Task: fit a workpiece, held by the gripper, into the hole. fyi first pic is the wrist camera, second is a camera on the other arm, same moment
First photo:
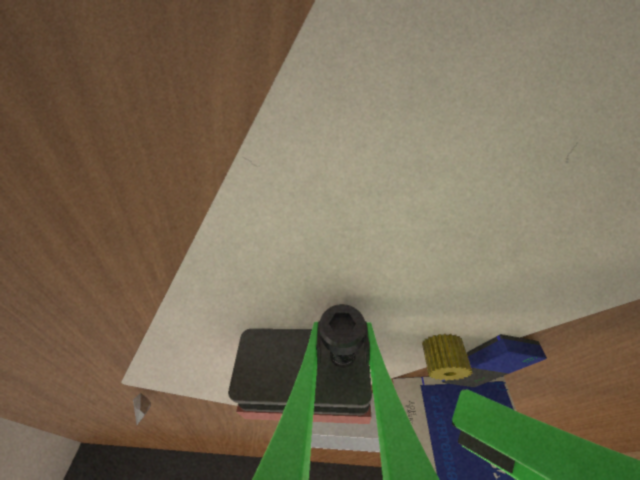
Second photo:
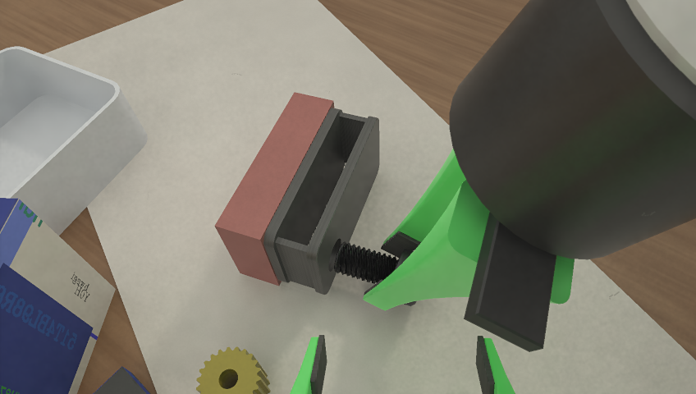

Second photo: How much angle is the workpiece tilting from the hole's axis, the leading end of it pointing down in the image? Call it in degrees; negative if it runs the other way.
-0.1

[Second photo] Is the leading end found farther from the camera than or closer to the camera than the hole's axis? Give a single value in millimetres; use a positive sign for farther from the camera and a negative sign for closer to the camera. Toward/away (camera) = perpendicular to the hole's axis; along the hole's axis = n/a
0
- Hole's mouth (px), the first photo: (342, 354)
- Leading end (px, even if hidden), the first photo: (342, 352)
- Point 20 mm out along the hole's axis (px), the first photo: (342, 341)
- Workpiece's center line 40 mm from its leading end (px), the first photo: (342, 324)
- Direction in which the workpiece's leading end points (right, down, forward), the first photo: [0.09, 0.67, 0.74]
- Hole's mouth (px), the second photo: (335, 254)
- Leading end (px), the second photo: (339, 256)
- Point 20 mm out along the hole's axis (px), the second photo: (374, 266)
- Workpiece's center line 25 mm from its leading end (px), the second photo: (389, 271)
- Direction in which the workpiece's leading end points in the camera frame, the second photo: [-0.94, -0.25, 0.24]
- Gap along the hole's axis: 2 mm
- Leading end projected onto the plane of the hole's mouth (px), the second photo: (335, 255)
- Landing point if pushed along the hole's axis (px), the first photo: (342, 354)
